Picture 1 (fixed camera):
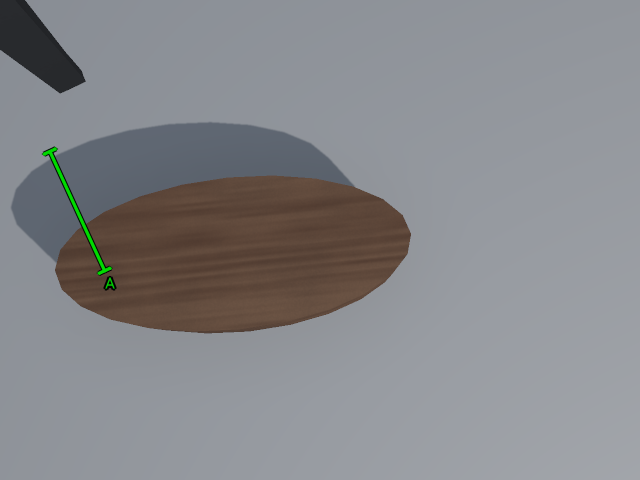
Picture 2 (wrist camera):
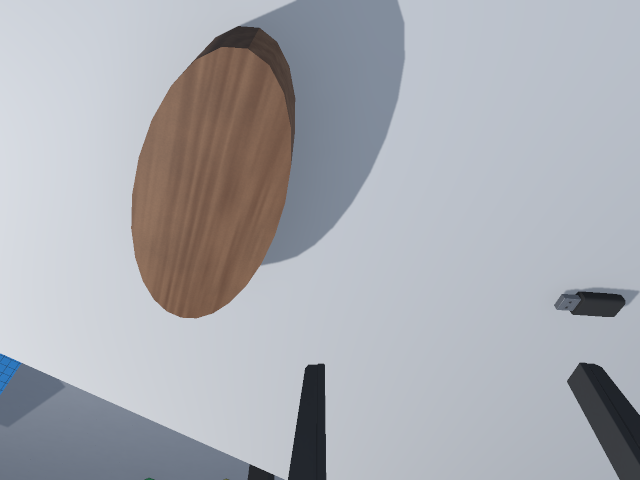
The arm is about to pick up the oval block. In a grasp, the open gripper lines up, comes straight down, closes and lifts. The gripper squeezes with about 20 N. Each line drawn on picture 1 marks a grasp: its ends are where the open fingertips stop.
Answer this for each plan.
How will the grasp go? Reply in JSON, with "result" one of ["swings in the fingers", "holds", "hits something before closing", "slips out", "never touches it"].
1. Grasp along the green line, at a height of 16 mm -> {"result": "hits something before closing"}
